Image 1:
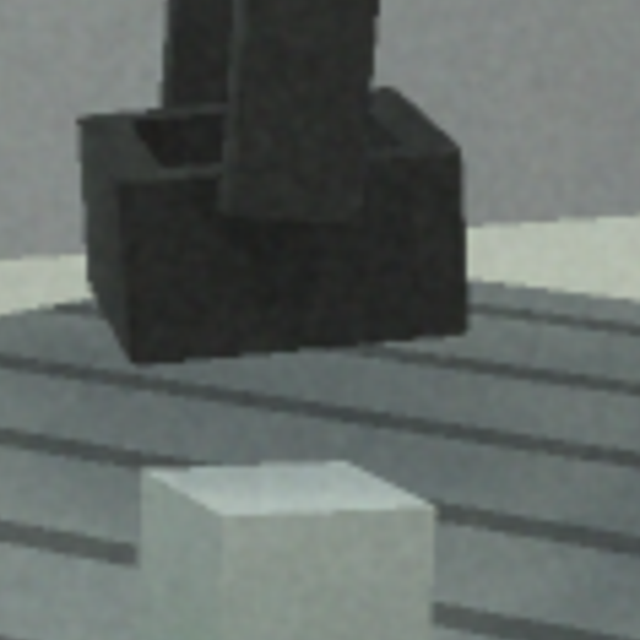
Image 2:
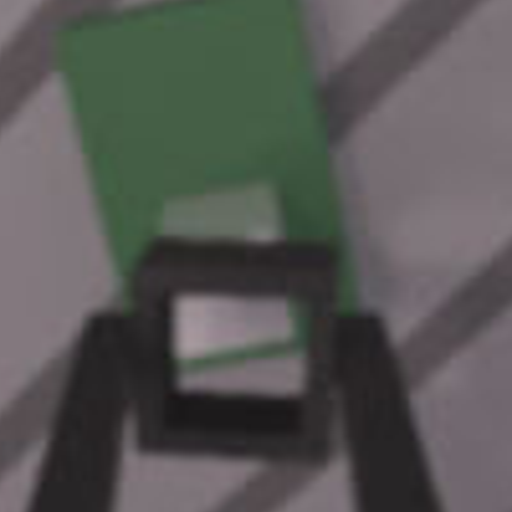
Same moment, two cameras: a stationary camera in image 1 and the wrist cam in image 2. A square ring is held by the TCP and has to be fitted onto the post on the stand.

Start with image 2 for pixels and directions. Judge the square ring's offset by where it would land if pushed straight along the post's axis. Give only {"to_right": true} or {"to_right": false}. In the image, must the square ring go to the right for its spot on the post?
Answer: {"to_right": false}
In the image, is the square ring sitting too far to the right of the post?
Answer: Yes
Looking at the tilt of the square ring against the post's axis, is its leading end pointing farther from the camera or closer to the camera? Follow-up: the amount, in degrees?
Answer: Farther, 6°
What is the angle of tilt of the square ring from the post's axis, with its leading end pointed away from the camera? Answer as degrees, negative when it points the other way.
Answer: 6
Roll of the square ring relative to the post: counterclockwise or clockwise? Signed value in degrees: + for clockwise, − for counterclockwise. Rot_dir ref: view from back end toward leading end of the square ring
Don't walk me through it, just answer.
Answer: 12
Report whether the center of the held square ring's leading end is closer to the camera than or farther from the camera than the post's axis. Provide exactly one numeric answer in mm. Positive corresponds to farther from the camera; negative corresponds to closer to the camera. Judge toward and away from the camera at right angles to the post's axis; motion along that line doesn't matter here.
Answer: -1.2
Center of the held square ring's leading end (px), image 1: (272, 310)
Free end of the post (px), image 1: (285, 487)
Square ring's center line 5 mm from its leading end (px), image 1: (268, 248)
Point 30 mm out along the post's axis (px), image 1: (299, 104)
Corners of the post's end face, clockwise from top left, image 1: (141, 469), (344, 461), (435, 506), (222, 515)
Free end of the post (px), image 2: (223, 296)
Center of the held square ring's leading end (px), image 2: (243, 329)
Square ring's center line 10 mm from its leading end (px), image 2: (235, 355)
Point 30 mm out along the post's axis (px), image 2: (212, 392)
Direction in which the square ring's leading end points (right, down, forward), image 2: [0.12, -0.33, 0.94]
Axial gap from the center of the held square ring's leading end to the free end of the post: 13.4 mm
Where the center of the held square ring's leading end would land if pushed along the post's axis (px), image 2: (246, 290)
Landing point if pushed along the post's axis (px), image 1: (266, 478)
